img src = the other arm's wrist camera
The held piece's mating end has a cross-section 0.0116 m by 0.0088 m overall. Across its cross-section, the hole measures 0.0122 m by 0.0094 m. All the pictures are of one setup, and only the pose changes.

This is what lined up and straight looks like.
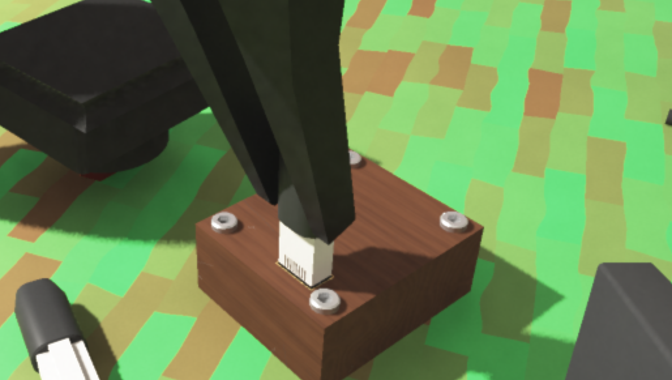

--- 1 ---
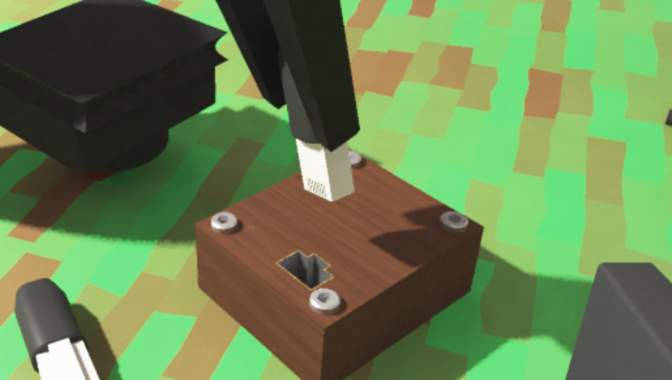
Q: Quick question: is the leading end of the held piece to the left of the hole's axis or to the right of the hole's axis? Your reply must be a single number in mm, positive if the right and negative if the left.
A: 4.8
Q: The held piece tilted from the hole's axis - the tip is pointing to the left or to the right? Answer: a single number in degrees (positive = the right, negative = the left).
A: 12
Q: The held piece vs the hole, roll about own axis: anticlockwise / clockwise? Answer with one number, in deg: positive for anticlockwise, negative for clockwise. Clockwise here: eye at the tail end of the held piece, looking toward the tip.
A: -9
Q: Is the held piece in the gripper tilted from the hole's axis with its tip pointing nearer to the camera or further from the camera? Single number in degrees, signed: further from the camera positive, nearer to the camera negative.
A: -12

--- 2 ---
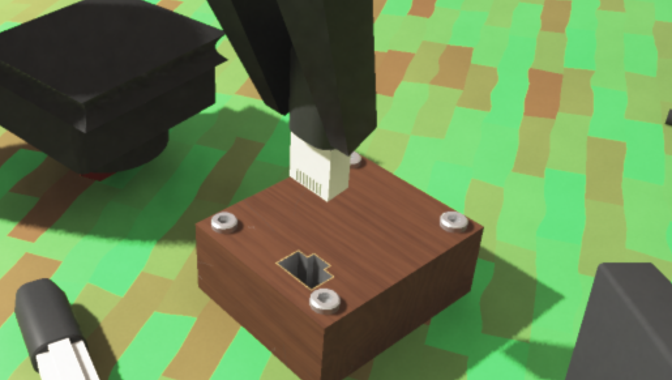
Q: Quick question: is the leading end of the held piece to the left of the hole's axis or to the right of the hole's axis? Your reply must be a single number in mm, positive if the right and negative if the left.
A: 2.0
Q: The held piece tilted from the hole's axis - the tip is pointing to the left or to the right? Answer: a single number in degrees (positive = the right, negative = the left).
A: 0
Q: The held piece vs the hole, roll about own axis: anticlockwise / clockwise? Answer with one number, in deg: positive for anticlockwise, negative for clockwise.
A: 3
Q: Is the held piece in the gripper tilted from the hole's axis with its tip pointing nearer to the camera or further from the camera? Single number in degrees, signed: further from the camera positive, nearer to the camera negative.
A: 7

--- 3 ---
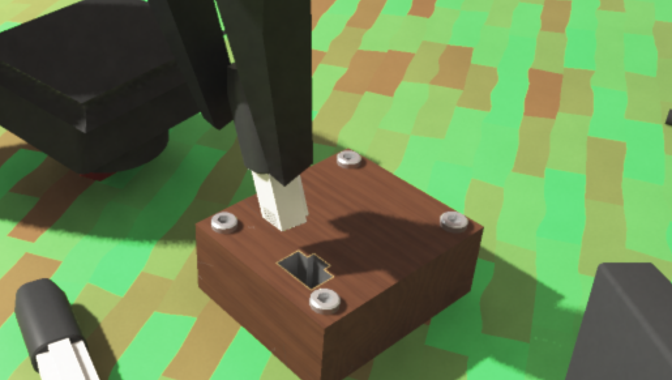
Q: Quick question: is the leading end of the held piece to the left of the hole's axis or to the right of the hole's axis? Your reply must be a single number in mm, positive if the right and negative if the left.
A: -5.4
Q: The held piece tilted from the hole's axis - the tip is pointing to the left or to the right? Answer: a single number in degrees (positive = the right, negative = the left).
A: 14
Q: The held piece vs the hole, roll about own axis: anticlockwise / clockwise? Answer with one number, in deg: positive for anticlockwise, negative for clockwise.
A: -16
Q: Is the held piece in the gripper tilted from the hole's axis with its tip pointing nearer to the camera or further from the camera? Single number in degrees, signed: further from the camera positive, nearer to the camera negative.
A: -14

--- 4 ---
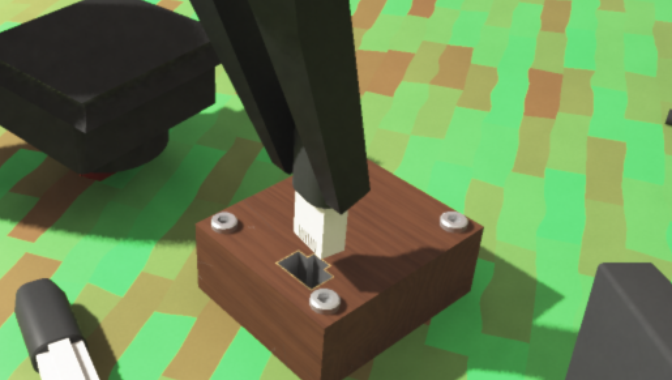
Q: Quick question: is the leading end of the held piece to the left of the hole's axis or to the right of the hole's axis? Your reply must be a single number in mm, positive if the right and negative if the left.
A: 3.0
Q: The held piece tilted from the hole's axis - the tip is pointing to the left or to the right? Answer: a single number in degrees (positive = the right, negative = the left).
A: 0
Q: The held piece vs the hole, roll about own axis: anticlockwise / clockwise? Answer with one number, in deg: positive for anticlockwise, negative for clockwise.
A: -10
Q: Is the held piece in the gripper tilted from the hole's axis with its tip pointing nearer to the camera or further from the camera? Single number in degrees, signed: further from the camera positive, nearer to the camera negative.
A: 0

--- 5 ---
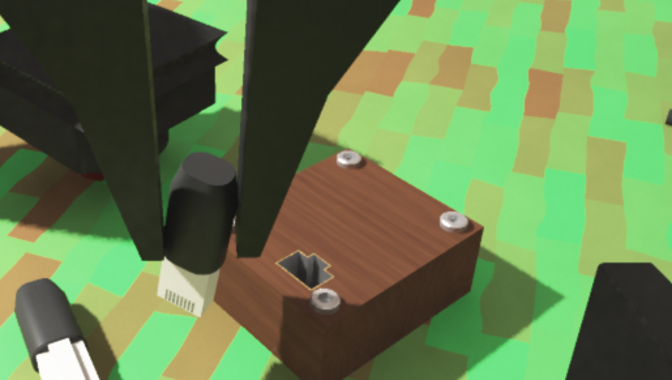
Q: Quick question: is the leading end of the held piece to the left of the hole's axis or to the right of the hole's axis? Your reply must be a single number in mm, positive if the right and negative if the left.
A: -28.6
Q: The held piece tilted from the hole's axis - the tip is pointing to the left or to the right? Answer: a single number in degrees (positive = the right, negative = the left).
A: -10
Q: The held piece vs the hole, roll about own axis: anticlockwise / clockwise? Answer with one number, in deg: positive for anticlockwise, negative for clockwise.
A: 25
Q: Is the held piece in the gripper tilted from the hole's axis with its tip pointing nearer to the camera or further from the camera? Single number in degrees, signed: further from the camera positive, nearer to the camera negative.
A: 5

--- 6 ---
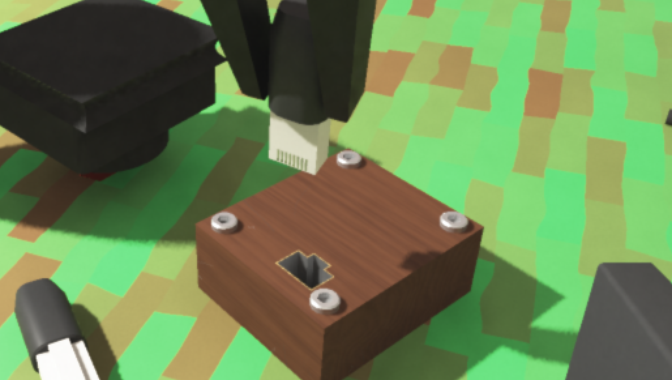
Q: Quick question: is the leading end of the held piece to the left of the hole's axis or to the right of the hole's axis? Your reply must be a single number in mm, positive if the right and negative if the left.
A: -2.8
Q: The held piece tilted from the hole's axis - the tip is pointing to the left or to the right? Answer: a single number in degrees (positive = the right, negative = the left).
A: -1
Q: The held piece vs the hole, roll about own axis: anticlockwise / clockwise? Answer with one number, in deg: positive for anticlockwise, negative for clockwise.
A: 21
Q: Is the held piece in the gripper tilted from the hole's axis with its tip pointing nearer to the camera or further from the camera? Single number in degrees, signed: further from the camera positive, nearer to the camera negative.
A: 8

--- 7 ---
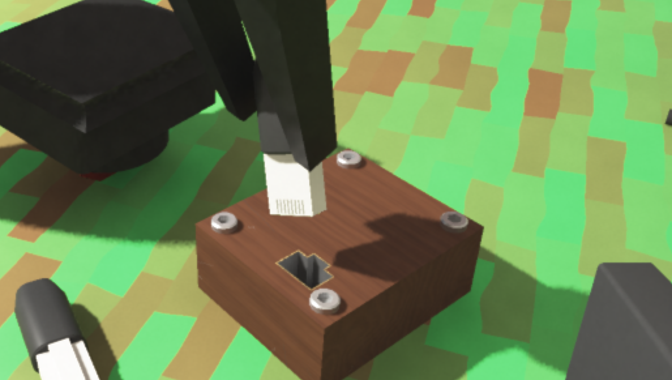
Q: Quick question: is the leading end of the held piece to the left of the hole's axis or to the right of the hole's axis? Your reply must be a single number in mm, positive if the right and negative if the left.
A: -2.2
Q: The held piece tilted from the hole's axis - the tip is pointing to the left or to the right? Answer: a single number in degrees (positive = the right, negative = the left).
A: 9
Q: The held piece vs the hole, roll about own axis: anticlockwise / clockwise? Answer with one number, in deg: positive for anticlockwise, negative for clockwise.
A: 17
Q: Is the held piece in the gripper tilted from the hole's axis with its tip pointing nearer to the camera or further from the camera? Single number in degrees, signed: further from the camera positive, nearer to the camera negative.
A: -25
